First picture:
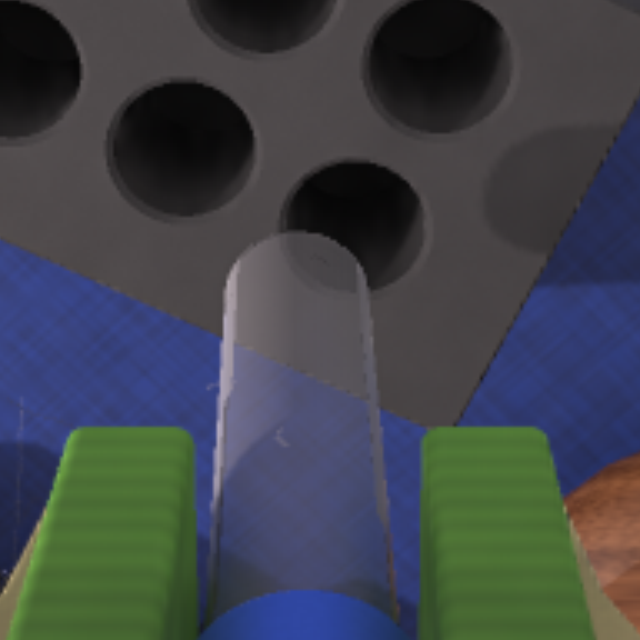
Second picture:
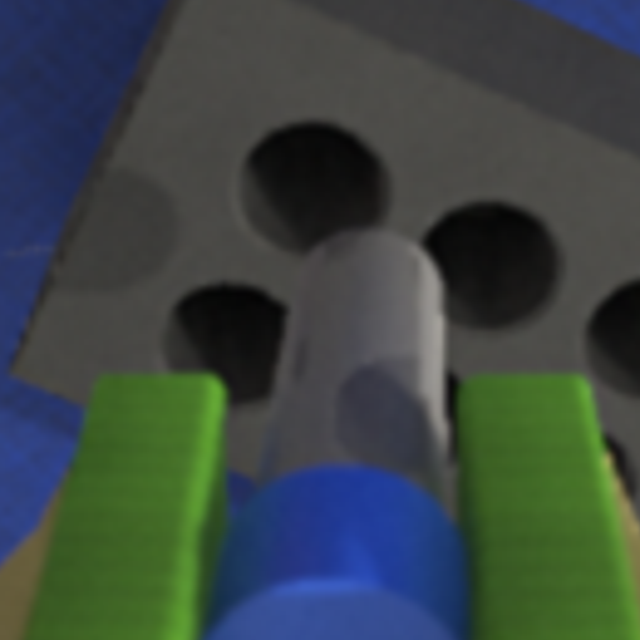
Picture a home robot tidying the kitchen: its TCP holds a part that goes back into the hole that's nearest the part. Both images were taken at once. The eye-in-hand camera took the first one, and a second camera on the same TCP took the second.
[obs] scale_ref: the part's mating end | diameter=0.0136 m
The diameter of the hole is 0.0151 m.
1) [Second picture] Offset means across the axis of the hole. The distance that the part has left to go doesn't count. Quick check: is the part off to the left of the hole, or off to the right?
It's off to the right.

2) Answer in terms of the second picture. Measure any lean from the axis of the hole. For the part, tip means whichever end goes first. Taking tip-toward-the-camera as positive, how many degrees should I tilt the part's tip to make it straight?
6 degrees

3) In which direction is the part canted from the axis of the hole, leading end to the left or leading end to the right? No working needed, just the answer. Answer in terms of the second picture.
Right

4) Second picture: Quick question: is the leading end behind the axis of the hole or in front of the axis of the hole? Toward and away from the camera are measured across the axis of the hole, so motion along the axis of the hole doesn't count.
Behind
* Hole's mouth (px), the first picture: (355, 230)
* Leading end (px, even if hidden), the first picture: (296, 289)
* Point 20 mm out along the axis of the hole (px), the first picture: (358, 307)
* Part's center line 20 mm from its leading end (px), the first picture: (298, 408)
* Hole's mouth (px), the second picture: (310, 192)
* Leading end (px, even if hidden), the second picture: (367, 293)
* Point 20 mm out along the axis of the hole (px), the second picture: (304, 279)
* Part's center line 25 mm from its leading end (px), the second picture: (358, 402)
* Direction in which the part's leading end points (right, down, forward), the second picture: [0.03, -0.17, 0.98]
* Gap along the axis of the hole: 19.7 mm
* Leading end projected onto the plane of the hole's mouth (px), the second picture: (368, 207)
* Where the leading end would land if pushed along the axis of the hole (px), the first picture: (301, 215)

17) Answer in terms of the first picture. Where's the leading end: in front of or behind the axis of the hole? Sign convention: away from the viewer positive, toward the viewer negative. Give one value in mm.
-1.6

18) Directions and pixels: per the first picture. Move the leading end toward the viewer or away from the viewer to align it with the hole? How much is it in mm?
1.6 mm away
